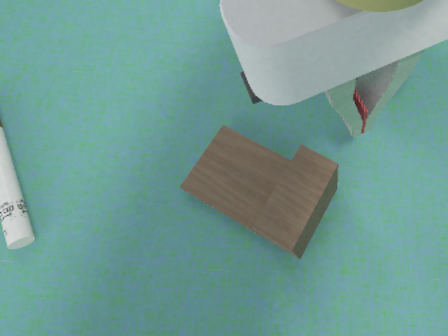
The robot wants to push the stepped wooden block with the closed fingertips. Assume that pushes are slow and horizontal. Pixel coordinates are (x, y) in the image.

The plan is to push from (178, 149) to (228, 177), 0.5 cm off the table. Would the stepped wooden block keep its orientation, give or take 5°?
Yes.
